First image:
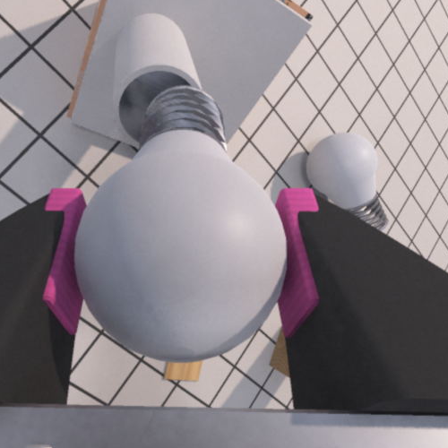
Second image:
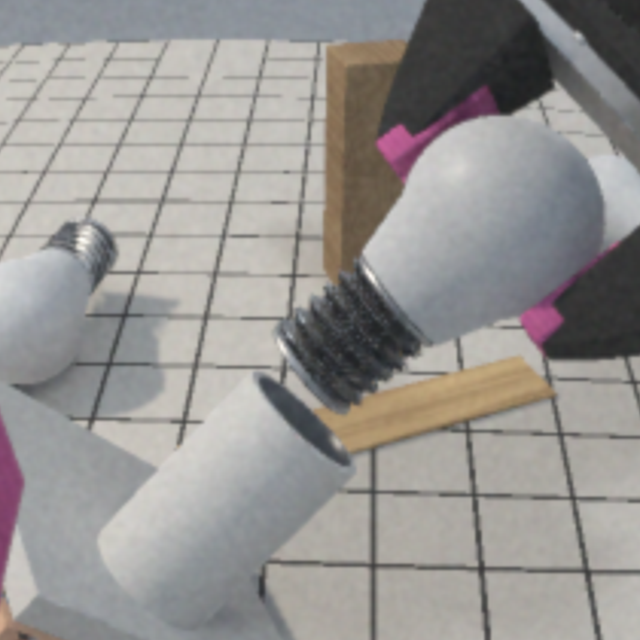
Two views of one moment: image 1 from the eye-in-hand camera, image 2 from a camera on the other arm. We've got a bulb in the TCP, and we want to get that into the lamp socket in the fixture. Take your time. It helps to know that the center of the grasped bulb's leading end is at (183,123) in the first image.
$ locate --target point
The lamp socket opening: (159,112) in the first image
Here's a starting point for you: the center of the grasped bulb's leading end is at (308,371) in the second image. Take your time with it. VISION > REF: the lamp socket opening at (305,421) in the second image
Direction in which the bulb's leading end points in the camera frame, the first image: [0.04, -0.75, 0.66]
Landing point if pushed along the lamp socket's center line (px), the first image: (180,110)
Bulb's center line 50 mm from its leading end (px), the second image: (488,228)
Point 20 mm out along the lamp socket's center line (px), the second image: (369,356)
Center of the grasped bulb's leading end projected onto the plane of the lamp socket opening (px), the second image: (283,397)
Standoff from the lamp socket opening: 7.9 mm

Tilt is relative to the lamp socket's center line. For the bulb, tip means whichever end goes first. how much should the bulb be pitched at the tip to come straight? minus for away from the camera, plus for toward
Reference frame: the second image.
+3°

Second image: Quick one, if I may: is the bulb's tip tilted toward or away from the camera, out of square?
Away
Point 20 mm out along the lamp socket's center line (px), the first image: (163,145)

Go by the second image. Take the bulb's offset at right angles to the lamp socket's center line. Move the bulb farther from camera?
No

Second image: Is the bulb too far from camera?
Yes
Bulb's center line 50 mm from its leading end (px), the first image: (180,240)
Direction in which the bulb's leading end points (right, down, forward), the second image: [-0.76, 0.59, 0.26]

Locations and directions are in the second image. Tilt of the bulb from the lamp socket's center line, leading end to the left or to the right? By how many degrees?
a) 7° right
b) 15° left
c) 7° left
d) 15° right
c

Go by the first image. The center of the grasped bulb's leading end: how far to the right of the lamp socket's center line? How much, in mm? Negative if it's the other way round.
+7.3
